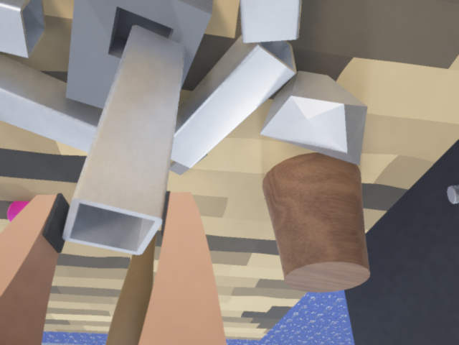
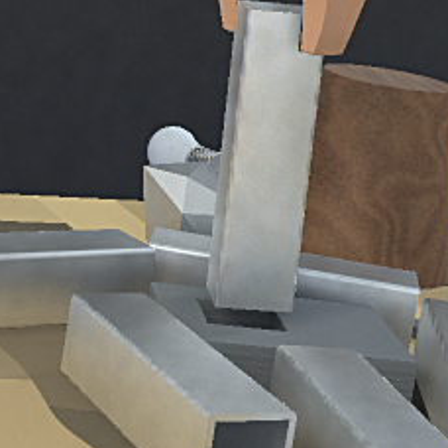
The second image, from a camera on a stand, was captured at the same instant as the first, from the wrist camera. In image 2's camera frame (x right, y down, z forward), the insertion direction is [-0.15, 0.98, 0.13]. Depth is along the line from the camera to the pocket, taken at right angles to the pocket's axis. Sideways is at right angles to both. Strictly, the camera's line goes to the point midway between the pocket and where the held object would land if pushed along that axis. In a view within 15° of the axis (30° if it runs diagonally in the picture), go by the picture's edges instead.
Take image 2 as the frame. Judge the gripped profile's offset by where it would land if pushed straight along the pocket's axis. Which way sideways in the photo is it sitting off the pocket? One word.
right
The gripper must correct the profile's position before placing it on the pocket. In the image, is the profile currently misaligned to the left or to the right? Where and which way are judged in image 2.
To the right
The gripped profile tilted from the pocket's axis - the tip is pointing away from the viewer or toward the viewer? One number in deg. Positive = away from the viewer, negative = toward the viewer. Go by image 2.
1
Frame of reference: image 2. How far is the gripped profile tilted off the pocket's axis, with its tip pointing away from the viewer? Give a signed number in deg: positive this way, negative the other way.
1
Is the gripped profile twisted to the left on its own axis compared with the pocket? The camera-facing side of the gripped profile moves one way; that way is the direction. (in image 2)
Yes
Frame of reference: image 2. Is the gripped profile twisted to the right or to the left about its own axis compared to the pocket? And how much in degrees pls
2 deg left
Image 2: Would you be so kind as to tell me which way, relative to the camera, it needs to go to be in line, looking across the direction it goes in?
Toward the camera
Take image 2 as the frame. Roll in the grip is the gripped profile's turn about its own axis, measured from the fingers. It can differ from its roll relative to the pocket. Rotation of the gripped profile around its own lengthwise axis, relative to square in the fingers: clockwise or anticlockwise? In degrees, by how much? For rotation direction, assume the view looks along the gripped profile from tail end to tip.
27 deg clockwise
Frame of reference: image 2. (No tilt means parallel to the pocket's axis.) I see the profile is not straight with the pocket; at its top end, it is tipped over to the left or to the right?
It is tipped to the left.
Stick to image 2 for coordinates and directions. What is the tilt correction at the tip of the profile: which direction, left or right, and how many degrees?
Left, 3°
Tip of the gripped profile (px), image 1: (152, 58)
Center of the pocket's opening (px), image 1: (139, 42)
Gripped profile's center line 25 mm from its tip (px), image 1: (146, 84)
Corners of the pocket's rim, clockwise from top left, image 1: (116, 6), (174, 29), (159, 72), (107, 54)
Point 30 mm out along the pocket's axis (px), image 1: (129, 75)
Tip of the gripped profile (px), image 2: (248, 297)
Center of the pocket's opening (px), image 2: (240, 314)
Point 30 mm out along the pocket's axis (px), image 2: (253, 237)
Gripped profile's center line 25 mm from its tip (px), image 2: (256, 234)
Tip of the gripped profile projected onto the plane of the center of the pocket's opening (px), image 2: (247, 308)
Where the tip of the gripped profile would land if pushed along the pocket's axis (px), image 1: (153, 53)
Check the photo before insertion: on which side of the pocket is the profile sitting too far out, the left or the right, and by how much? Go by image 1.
The right, 8.8 mm
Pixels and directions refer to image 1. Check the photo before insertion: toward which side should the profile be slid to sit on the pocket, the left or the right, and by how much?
The left, 8.8 mm
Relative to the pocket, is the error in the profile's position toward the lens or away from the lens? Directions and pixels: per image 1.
Away from the lens
